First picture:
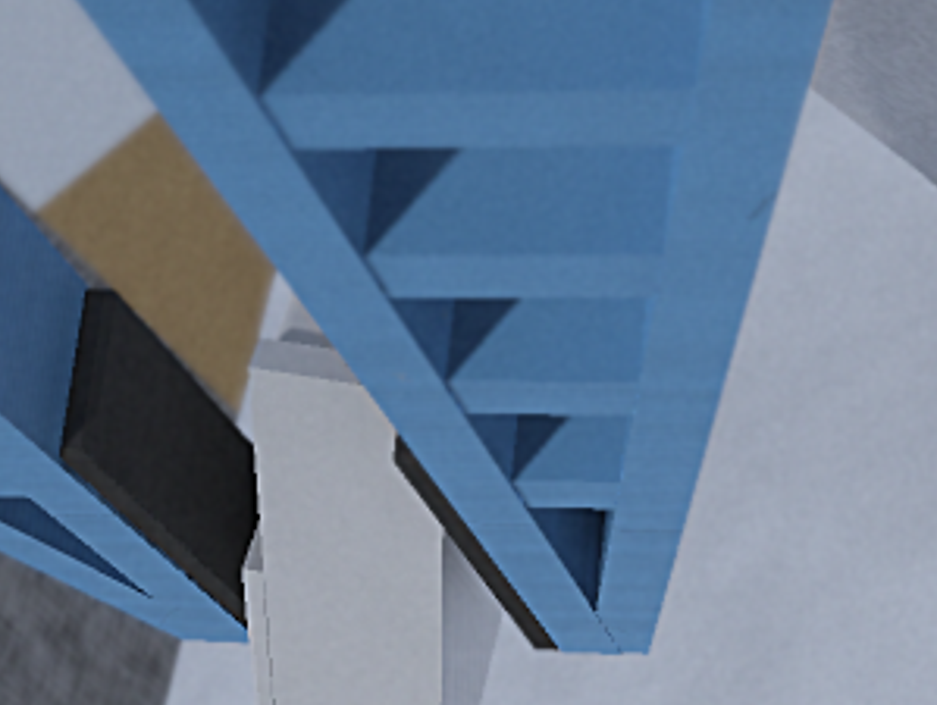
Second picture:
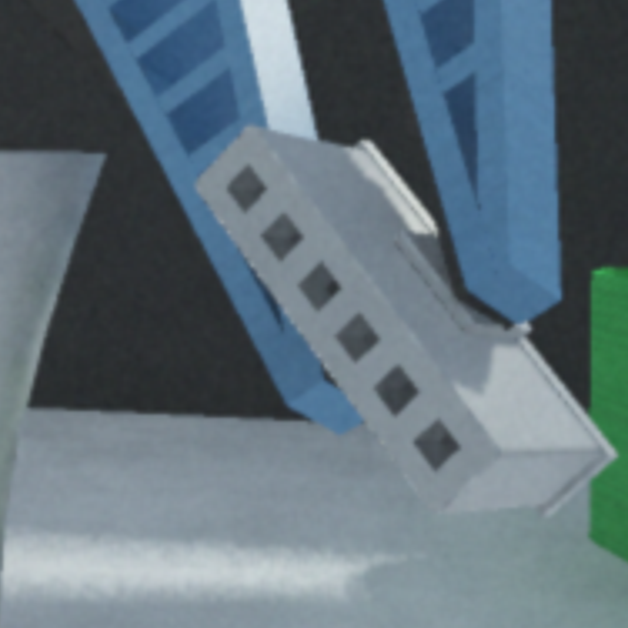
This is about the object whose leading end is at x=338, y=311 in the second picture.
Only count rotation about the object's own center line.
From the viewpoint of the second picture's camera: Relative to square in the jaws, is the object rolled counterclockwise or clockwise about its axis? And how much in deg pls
counterclockwise, 11.5 degrees
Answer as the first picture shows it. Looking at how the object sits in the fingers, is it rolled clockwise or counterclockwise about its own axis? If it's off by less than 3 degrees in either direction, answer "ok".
clockwise
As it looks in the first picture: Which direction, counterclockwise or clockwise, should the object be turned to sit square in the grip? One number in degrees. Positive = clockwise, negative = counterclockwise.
-11.5
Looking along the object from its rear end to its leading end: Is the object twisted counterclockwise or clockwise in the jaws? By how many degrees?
clockwise, 11.5 degrees
